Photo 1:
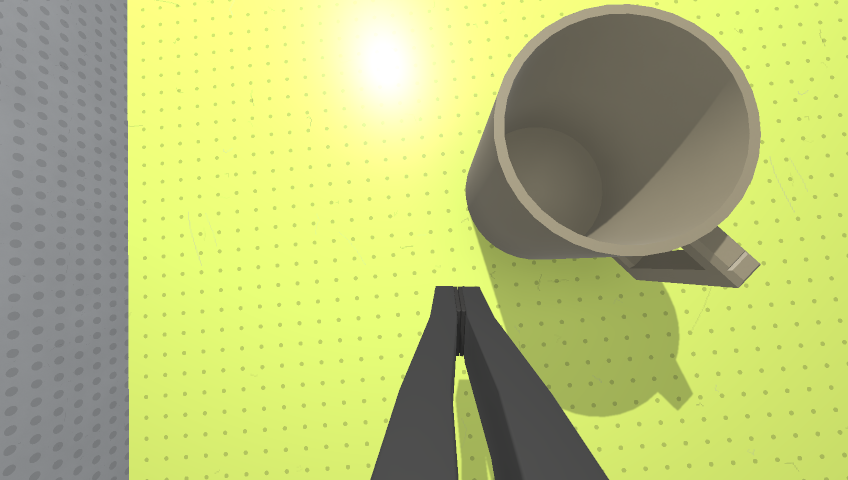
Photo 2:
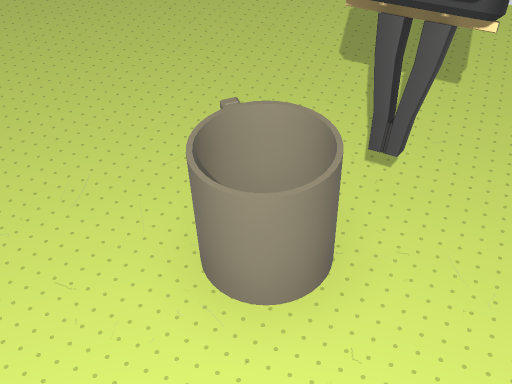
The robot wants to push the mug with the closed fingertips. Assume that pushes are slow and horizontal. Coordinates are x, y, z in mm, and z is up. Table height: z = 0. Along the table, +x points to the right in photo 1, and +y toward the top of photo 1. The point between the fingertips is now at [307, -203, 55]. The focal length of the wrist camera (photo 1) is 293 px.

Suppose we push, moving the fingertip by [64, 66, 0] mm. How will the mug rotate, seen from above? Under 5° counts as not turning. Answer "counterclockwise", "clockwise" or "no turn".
no turn

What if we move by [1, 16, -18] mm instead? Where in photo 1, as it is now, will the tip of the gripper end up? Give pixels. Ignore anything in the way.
[455, 269]

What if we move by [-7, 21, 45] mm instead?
[445, 256]

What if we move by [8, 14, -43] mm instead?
[465, 271]

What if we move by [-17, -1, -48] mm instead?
[421, 296]

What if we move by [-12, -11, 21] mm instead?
[428, 345]

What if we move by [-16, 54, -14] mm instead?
[420, 190]

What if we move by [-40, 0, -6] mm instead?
[368, 304]

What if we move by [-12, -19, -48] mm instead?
[429, 327]
